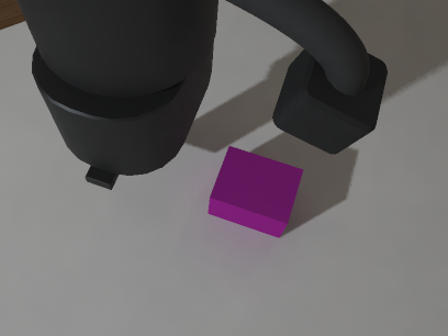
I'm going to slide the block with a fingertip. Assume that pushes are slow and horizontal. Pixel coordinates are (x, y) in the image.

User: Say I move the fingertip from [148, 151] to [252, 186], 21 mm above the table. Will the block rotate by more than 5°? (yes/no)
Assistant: no
